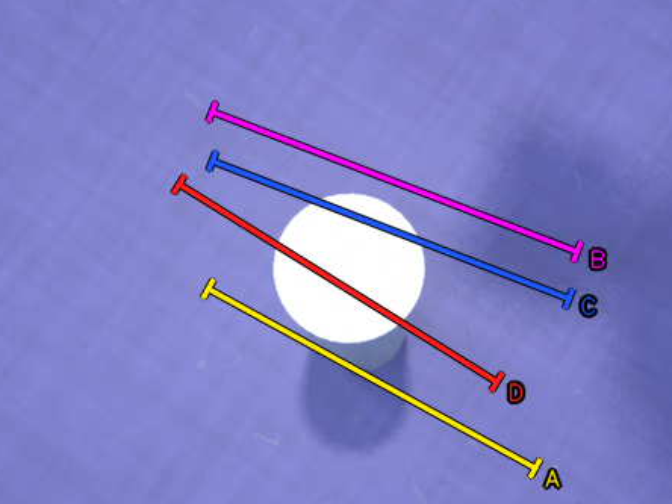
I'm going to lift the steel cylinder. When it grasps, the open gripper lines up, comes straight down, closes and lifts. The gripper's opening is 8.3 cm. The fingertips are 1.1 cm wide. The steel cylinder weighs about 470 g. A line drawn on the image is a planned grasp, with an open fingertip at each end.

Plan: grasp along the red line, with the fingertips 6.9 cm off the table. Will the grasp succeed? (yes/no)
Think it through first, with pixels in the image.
Open fingertips: (179, 184) and (496, 381)
Way in: clear.
The fingers overlap it by 3.7 cm from their tips.
Width at the pads: 2.8 cm
Once gripped, the pads press on it head-on.
Weight: about 470 g
Center of mass: (355, 302), 0.0 cm horizontally from the middle of where it's gripped
The pads can hold that.
Answer: yes
